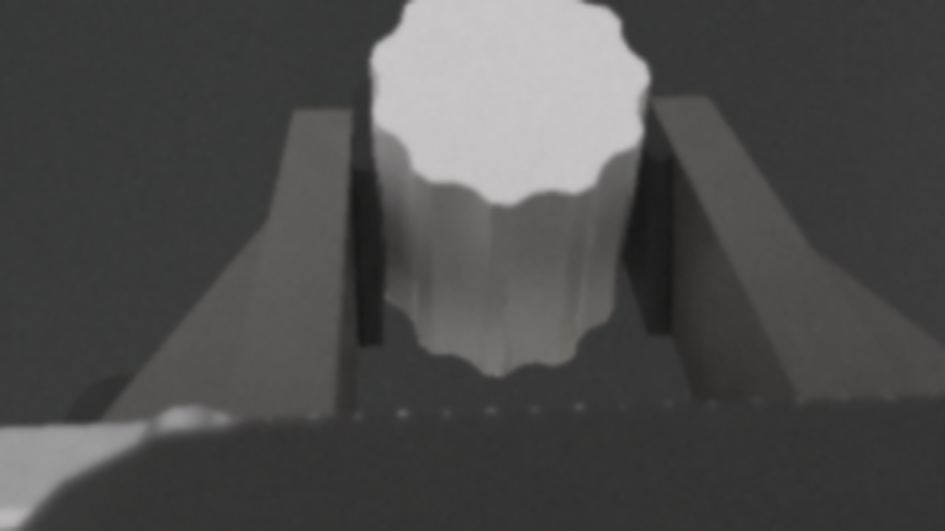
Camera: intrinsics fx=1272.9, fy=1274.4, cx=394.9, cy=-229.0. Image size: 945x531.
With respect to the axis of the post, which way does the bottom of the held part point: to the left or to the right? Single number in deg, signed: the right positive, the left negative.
-1
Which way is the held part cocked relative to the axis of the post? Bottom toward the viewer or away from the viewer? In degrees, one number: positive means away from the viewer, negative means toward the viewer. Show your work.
If it were straight, the held part would be seen about 34° from end-on
It's seen about 30° from end-on
Its back end leans 34 - 30 = 4° toward the viewer, so its bottom points away from the viewer
Final answer: +4
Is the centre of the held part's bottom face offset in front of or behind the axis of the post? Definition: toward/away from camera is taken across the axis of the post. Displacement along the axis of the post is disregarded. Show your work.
Bottom at [499, 255], post at [114, 425]
Gap along the axis ≈ 1.0 mm
Pushed straight on, it lands at [499, 263]
Its miss has a component of 64.6 px away from the viewer
Scale that way ≈ 11.65 px/mm
Offset = 64.6 / 11.65 = 5.5 mm
Final answer: behind
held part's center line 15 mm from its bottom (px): [504, 149]
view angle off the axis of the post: 32 degrees
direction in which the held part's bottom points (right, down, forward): [0.03, 0.77, 0.63]
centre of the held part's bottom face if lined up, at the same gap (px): [112, 419]
